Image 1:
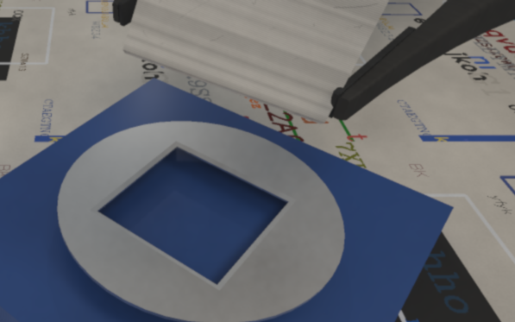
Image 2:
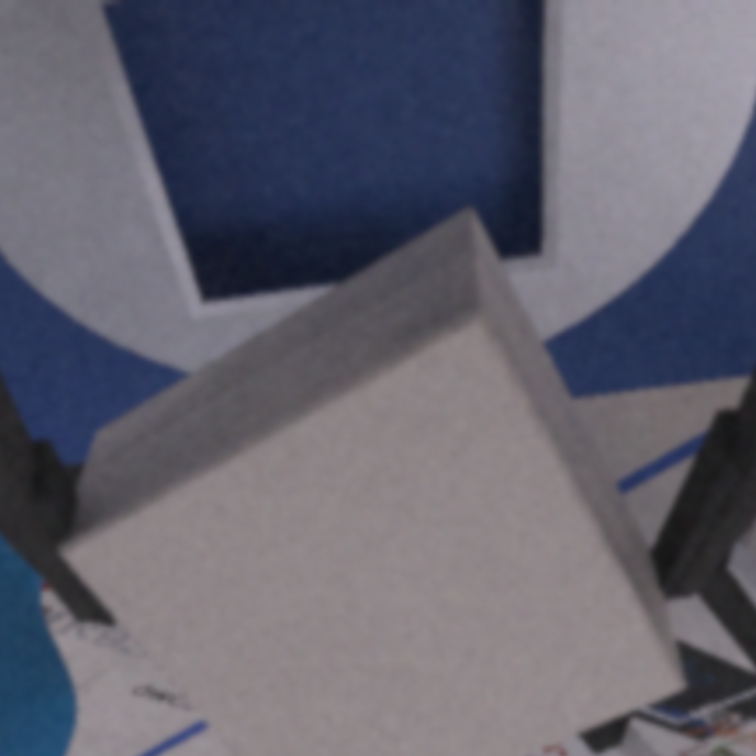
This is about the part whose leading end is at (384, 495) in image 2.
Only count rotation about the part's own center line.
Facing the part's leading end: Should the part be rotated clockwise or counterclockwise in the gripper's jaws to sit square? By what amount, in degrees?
counterclockwise, 29°
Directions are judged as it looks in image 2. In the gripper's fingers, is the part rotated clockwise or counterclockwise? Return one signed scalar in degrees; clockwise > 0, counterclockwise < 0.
-29
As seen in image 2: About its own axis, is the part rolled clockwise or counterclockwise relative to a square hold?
counterclockwise
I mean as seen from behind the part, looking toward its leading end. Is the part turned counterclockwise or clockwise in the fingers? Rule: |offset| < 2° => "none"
counterclockwise
